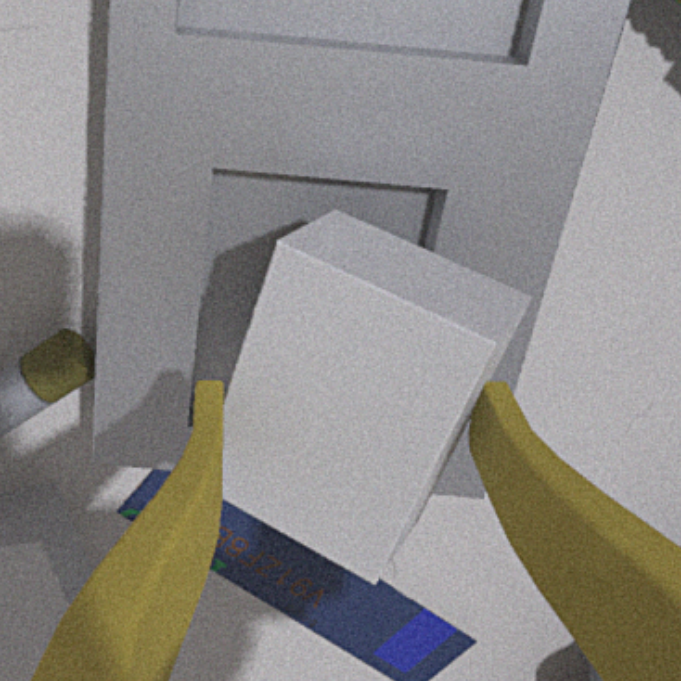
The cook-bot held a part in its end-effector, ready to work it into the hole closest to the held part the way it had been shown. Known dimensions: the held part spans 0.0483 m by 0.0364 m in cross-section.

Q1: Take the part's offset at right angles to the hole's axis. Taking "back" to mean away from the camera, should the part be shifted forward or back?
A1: forward
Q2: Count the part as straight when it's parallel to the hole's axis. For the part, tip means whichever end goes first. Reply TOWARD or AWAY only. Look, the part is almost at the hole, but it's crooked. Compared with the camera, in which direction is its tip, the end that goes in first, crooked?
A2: AWAY
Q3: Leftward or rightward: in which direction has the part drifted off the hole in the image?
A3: Rightward
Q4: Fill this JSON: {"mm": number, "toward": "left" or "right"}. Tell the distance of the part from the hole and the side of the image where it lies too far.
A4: {"mm": 10.8, "toward": "right"}
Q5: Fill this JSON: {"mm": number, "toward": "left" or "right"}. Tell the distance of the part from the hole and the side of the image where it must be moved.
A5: {"mm": 10.8, "toward": "left"}
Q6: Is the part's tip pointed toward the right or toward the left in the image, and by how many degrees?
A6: Toward the right, 24.0°
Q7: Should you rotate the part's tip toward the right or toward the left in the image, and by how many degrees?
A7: Toward the left, 24.0°
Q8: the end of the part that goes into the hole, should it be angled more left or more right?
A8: left
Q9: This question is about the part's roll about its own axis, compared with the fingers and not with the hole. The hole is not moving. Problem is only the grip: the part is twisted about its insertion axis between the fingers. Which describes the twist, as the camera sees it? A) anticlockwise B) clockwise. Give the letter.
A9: B
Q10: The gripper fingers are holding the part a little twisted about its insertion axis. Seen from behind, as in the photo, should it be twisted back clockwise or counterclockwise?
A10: Counterclockwise
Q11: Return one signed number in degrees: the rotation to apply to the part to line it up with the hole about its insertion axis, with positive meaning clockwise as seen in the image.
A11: -10.7
